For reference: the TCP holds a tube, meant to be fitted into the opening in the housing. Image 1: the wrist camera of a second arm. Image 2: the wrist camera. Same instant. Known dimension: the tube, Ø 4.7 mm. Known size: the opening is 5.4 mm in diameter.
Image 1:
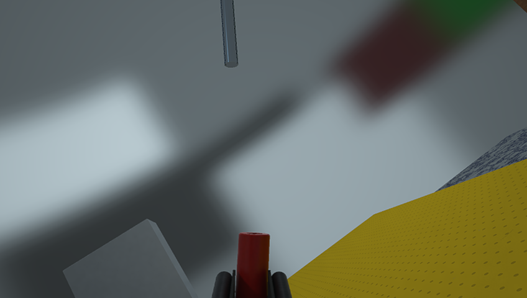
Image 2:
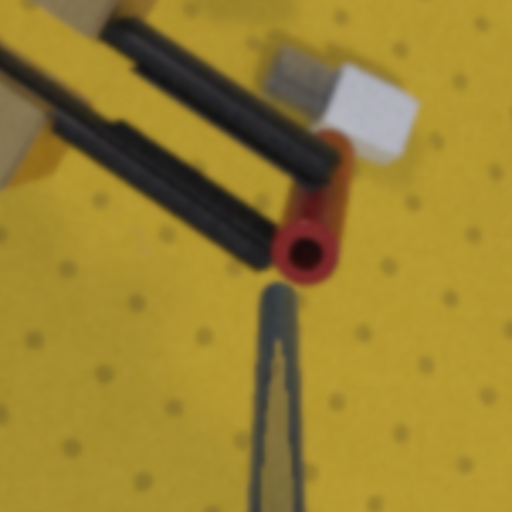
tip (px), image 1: (231, 64)
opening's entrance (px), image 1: (254, 233)
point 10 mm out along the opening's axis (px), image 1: (256, 202)
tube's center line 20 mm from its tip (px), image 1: (227, 12)
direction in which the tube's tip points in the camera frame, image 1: [0.08, 0.98, -0.19]
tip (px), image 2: (278, 301)
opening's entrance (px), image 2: (305, 254)
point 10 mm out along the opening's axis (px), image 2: (300, 275)
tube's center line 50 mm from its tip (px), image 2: (277, 430)
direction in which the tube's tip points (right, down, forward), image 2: [-0.05, -0.05, 1.00]
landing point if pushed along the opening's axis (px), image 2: (310, 174)
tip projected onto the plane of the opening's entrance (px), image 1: (219, 233)
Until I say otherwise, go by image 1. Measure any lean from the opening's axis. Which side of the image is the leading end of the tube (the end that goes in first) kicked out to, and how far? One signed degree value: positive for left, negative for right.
-8°
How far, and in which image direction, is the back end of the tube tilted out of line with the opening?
8° to the left
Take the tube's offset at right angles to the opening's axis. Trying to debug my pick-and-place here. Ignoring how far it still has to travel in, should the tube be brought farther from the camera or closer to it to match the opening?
Farther
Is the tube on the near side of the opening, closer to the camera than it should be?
Yes
